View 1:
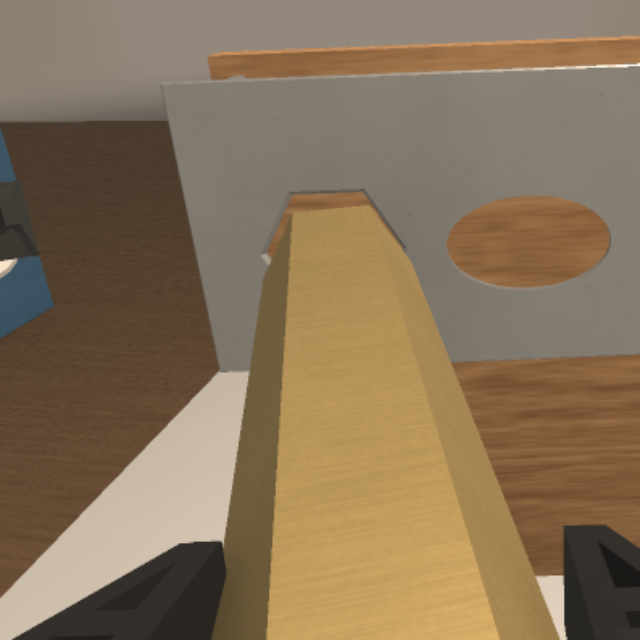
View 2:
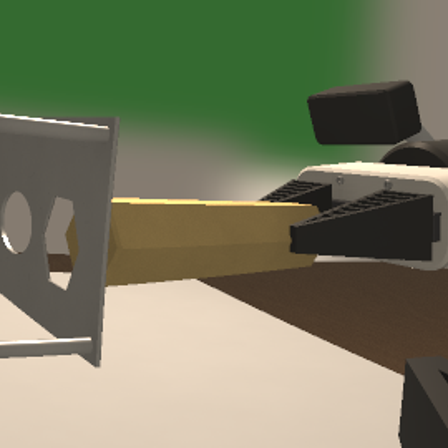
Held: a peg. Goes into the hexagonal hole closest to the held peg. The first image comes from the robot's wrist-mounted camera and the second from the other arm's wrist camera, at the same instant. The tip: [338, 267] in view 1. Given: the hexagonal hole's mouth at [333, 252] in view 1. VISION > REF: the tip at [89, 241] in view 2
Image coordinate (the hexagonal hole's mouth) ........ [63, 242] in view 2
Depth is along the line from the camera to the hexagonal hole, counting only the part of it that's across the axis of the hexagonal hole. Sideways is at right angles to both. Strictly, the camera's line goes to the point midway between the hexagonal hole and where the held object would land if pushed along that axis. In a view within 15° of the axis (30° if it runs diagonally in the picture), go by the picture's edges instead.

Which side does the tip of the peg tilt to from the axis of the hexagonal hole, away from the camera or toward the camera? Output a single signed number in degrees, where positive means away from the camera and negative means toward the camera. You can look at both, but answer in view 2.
-11.4
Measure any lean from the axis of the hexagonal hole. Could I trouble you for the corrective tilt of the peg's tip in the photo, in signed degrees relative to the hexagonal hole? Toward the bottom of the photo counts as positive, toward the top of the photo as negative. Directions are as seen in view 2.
-2.1°
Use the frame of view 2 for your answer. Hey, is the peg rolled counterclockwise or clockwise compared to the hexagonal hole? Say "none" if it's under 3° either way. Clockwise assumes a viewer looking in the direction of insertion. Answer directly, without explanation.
none
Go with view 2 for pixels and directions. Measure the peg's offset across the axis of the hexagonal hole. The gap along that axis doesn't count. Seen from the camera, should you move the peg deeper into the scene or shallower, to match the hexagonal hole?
Shallower
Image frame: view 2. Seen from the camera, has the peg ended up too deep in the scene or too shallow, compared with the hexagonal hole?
Too deep
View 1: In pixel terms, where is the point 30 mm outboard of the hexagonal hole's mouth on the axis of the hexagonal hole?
[309, 301]
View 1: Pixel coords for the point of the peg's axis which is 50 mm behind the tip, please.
[350, 369]
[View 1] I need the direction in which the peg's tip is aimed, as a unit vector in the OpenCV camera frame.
[-0.22, -0.37, 0.90]
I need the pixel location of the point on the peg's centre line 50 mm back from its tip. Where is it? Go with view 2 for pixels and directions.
[190, 238]
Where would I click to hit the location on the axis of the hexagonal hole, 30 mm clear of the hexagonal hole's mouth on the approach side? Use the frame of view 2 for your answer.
[140, 243]
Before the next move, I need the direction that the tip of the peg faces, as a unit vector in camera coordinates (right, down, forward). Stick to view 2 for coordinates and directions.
[-0.64, -0.07, -0.76]
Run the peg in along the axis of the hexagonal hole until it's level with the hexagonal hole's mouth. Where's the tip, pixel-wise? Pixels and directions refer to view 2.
[60, 240]
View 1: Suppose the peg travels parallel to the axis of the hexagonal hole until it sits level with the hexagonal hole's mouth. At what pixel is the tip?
[345, 251]
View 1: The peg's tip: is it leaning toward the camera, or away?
away
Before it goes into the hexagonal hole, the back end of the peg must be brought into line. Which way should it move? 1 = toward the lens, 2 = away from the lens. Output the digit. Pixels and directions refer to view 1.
2
